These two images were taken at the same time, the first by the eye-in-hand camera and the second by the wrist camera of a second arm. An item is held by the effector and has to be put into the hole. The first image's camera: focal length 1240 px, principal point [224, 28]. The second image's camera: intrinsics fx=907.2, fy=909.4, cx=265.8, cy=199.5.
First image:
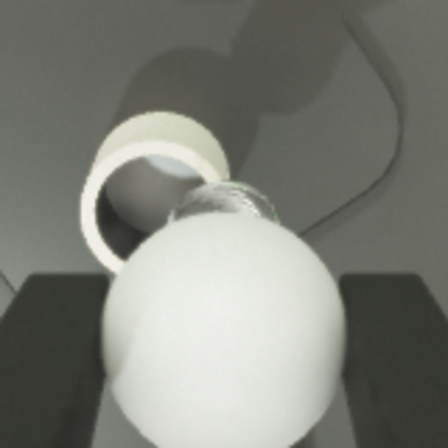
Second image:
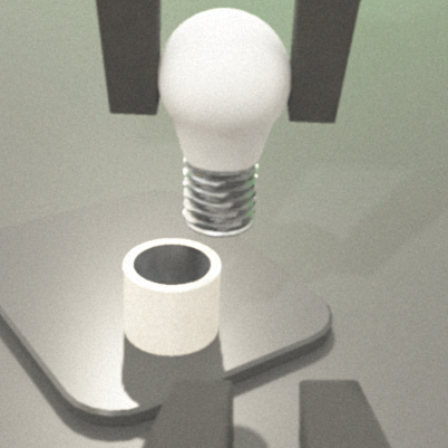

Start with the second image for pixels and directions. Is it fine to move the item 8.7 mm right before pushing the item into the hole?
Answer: No. That move goes the wrong way. Move the item 8.7 mm left. Then guide it straight in.
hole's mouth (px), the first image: [155, 213]
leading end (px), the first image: [223, 234]
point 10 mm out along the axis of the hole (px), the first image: [150, 240]
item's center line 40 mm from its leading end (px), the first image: [223, 388]
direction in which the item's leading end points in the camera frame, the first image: [0.00, -0.17, 0.98]
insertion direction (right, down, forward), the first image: [0.00, -0.17, 0.98]
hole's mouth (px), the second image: [172, 263]
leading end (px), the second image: [218, 220]
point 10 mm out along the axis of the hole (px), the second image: [172, 219]
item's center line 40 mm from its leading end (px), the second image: [227, 16]
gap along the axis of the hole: 9.7 mm
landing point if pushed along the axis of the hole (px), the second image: [217, 263]
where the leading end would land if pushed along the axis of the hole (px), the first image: [223, 208]
